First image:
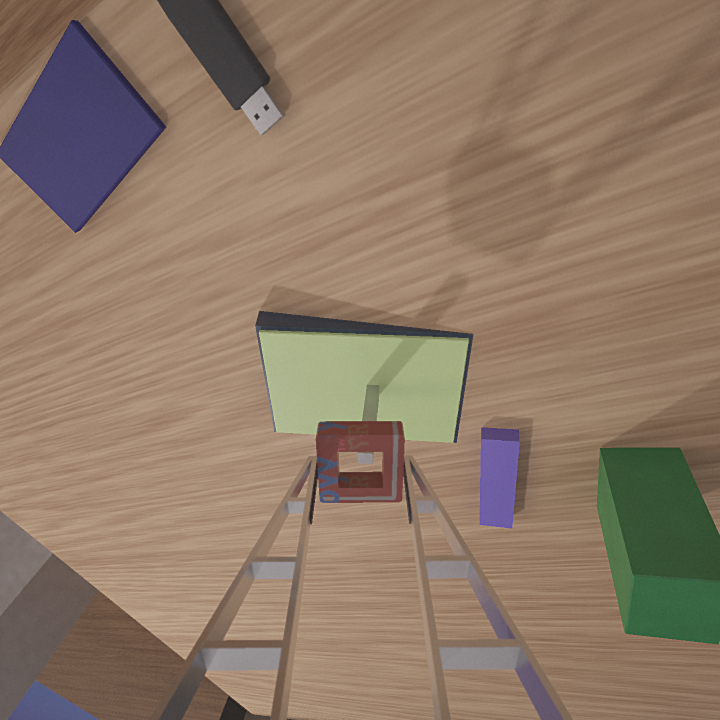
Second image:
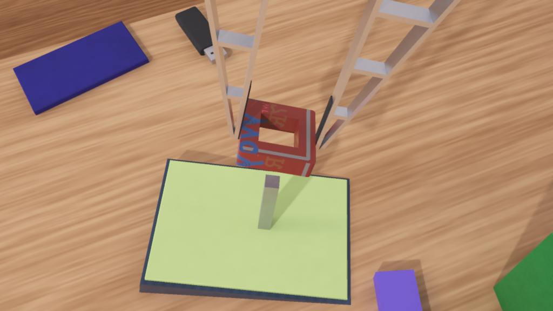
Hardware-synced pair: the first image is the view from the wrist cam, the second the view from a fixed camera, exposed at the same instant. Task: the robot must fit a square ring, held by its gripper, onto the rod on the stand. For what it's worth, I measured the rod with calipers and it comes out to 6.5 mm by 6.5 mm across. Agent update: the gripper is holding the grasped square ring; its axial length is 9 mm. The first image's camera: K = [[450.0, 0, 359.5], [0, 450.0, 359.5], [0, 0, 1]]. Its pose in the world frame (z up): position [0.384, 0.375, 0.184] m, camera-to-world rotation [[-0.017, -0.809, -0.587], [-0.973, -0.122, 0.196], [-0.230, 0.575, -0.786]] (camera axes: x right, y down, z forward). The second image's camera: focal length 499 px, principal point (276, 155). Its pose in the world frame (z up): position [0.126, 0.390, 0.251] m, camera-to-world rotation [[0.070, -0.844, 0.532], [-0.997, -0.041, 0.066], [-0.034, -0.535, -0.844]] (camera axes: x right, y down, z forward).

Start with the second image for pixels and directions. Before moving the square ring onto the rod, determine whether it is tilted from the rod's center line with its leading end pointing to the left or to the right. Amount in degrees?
Left, 5 deg

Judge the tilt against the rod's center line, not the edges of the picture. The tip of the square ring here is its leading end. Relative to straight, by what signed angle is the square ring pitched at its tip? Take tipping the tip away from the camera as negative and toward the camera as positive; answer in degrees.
+10°

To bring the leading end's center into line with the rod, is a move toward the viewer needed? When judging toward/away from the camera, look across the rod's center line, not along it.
Yes

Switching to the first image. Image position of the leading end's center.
(360, 454)

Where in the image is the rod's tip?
(365, 458)

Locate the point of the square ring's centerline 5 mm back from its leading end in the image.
(360, 462)

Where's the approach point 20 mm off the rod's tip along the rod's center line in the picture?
(360, 496)

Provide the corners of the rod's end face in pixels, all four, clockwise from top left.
(357, 452), (372, 453), (372, 464), (357, 463)

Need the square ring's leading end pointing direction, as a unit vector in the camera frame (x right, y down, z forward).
[0.00, -0.45, 0.89]

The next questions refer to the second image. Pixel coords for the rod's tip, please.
(272, 181)

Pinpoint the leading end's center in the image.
(274, 143)

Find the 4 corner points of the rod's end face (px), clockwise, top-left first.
(265, 174), (280, 175), (279, 188), (264, 187)

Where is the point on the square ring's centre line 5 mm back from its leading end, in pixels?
(277, 136)

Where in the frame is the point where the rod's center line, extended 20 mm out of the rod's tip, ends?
(276, 158)

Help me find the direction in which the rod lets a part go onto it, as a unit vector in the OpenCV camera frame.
[-0.10, 0.52, 0.85]

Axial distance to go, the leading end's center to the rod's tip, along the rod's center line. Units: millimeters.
10 mm

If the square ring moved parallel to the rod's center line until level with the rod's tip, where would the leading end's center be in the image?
(272, 155)

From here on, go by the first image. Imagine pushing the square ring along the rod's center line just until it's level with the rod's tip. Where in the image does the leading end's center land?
(362, 436)

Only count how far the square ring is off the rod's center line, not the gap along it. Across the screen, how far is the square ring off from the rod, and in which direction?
2 mm to the left

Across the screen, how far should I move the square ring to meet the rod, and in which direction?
2 mm to the right
